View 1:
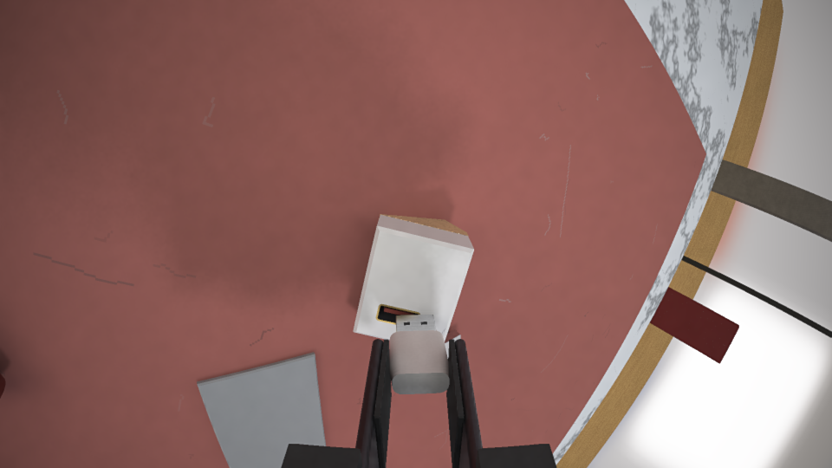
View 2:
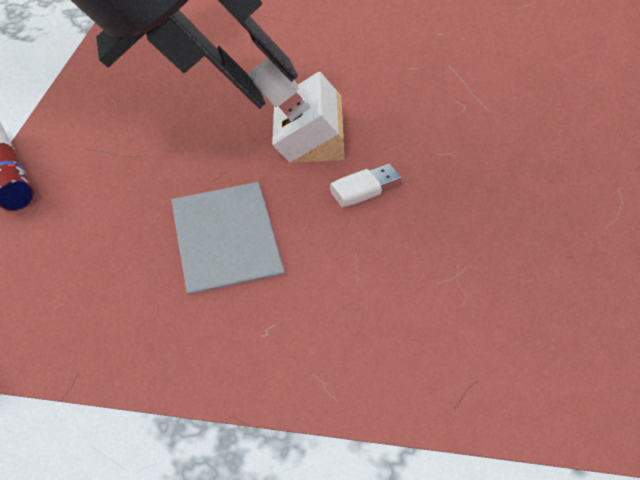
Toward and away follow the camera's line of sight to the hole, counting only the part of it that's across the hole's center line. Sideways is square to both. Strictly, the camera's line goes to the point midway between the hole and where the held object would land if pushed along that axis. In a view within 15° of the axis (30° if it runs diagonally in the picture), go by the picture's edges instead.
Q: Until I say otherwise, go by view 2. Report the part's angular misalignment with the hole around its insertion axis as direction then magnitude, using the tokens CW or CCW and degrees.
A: CCW 14

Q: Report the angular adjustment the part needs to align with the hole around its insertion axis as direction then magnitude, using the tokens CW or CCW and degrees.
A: CW 14

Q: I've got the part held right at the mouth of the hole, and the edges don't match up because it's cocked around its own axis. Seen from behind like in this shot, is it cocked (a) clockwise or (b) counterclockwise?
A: b

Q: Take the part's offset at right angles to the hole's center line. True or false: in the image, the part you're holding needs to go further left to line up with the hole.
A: True

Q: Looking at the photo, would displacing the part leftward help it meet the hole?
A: Yes

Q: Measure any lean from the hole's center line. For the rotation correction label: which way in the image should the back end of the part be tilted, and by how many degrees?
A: Left, 2°

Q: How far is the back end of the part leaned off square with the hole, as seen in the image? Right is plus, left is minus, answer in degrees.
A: 2°

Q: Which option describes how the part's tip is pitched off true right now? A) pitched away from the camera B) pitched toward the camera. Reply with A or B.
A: A

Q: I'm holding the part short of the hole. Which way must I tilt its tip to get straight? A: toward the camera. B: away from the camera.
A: A
